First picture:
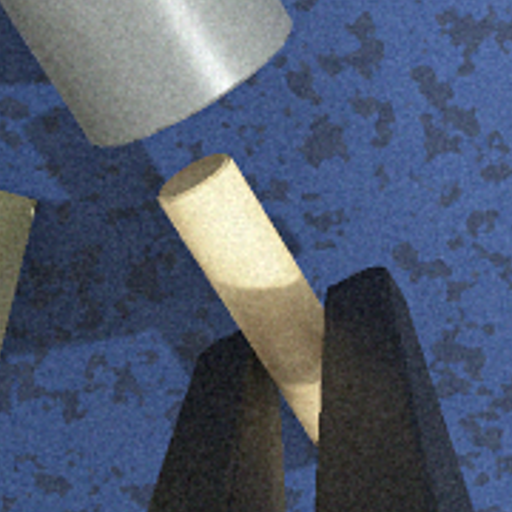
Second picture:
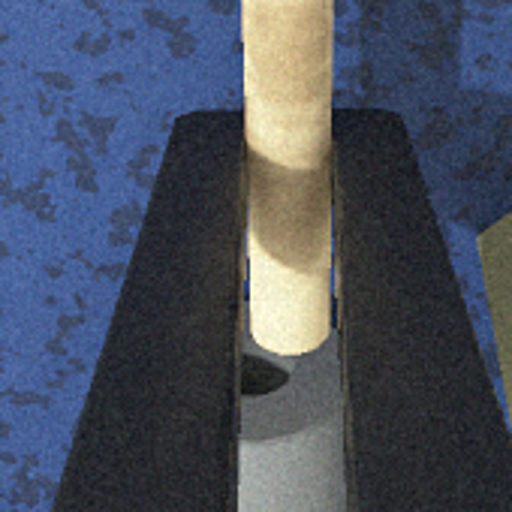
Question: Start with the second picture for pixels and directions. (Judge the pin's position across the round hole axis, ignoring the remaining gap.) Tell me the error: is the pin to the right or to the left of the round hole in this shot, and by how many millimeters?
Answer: To the right, 4 millimeters
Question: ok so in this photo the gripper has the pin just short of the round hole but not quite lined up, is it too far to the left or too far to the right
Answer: too far to the right
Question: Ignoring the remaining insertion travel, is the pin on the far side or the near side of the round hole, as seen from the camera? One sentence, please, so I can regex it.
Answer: It is on the near side.
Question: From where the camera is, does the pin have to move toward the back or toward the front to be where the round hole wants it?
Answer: back
